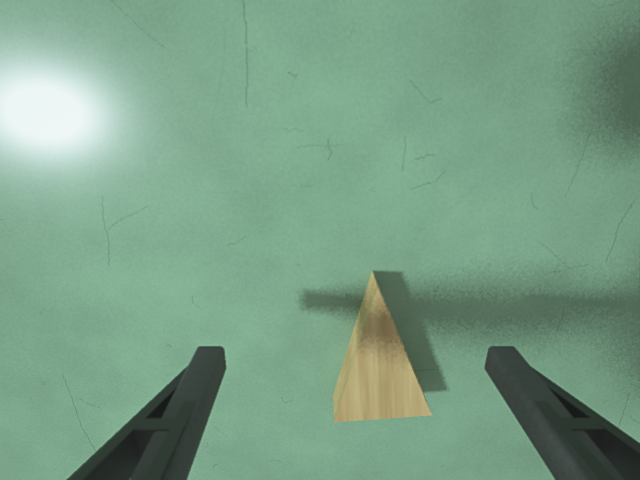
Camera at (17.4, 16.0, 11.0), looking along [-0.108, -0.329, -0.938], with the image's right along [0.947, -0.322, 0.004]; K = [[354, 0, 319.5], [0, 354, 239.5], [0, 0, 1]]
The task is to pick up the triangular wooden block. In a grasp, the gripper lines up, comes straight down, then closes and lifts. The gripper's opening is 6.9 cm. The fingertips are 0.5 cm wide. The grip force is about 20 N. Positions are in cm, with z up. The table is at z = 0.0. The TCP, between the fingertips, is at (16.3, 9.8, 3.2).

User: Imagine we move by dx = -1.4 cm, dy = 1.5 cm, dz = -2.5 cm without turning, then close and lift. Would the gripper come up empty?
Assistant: Yes

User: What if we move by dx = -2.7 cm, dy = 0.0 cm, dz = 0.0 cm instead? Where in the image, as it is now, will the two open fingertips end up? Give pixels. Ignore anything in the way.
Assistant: (135, 383) and (387, 383)

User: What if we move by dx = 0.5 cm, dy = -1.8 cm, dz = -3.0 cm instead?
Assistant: (278, 339) and (470, 339)

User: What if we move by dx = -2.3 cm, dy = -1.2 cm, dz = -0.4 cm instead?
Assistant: (173, 402) and (407, 402)
